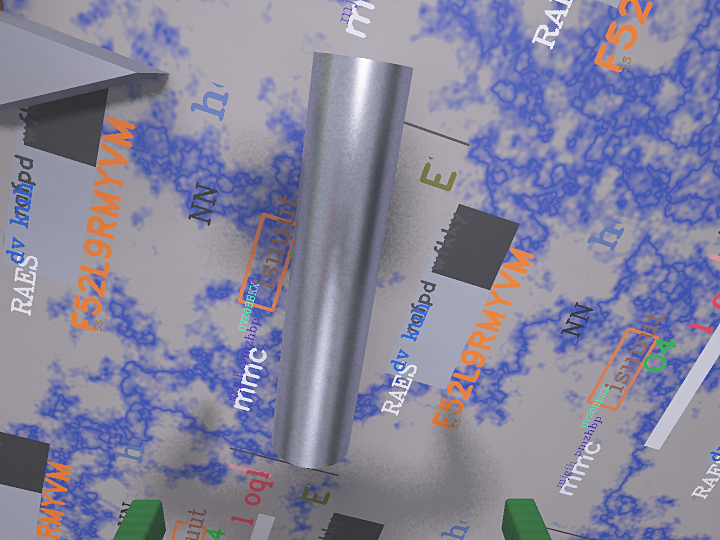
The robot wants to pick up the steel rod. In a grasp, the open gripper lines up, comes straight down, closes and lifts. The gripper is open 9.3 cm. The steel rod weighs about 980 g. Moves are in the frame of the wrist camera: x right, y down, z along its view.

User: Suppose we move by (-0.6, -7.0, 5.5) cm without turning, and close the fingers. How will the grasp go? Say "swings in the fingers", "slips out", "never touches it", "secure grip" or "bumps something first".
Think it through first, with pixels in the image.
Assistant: Open fingertips: (203, 261) and (447, 263)
Their height above the table: 1.1 cm
Way in: clear.
The fingers overlap it by 2.2 cm from their tips.
Width at the pads: 3.3 cm
Once gripped, the pads press on it about 5° from head-on.
Weight: about 980 g
Center of mass: (333, 275), 0.3 cm horizontally from the middle of where it's gripped
The pads can hold that.
Answer: secure grip

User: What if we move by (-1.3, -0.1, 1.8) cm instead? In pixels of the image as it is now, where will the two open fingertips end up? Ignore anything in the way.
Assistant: (143, 483) and (445, 482)

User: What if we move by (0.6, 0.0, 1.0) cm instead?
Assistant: (198, 498) and (514, 497)

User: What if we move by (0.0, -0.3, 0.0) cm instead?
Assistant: (164, 504) and (502, 503)

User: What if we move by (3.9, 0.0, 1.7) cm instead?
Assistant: (313, 489) and (614, 488)

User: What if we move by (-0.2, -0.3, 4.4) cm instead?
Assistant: (203, 447) and (462, 447)

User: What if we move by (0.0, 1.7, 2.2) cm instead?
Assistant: (191, 537) and (483, 535)
